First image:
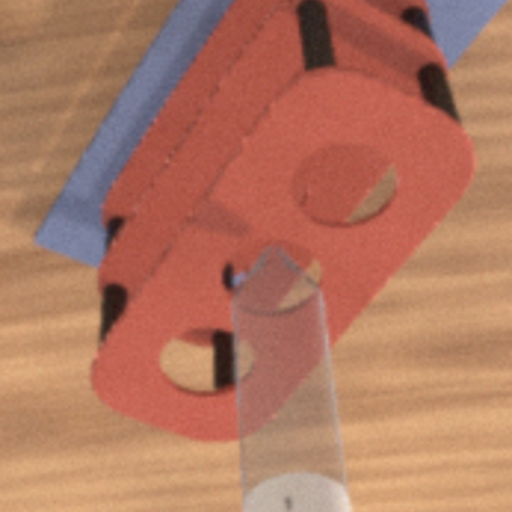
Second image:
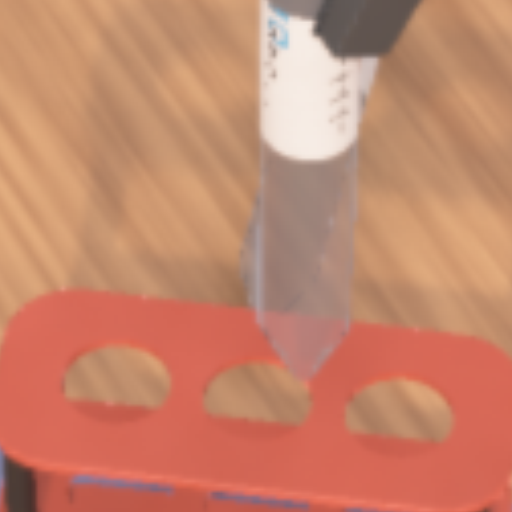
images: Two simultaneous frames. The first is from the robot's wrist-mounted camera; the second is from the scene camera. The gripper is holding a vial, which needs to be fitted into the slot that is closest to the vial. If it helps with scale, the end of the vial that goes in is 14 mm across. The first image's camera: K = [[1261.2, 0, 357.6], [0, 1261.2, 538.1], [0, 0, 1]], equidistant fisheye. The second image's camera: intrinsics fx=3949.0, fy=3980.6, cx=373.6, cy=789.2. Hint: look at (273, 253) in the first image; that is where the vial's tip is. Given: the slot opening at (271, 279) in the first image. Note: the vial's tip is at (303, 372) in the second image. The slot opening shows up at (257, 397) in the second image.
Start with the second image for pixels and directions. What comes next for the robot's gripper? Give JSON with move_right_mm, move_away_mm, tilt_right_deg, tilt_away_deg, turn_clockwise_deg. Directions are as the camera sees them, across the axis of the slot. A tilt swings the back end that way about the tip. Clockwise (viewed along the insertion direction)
{"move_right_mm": -6.9, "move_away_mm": -3.0, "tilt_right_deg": 0, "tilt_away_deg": 0, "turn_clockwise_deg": 0}
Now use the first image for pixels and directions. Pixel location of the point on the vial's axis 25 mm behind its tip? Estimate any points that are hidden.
(282, 359)
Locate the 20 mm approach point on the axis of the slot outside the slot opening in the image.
(278, 360)
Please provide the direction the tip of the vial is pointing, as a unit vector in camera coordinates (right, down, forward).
[-0.10, -0.78, 0.62]
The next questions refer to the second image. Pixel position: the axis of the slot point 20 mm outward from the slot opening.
(258, 310)
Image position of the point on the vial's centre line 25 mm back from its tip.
(305, 260)
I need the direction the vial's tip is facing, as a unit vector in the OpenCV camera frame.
[-0.03, 0.57, 0.82]
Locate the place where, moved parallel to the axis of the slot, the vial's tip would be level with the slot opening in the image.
(303, 383)
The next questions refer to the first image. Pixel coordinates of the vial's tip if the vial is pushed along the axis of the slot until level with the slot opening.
(272, 243)
